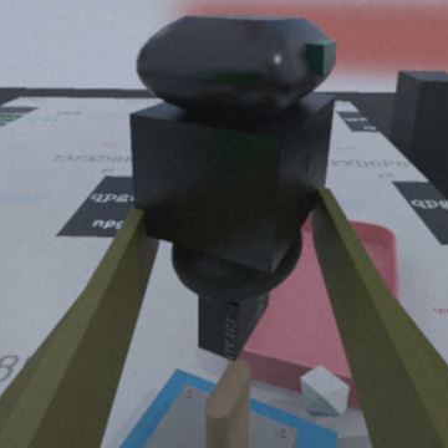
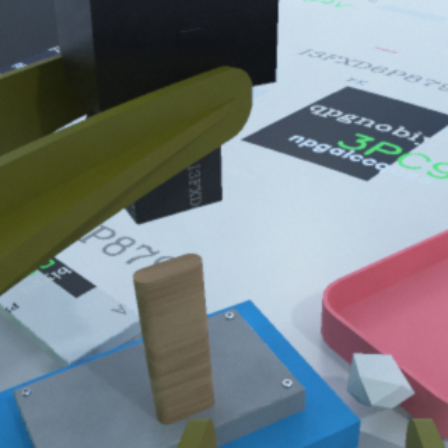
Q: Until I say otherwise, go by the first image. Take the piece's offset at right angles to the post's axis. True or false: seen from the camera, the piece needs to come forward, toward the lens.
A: True
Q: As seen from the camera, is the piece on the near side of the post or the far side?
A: far
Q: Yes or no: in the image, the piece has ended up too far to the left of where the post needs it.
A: No
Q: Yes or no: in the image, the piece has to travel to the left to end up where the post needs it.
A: Yes
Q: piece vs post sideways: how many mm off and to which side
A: 2.2 mm, right
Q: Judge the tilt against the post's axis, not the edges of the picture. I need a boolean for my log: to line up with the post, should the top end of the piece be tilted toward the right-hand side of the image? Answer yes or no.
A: no
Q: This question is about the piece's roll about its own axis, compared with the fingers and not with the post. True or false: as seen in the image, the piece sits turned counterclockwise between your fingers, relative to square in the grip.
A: False
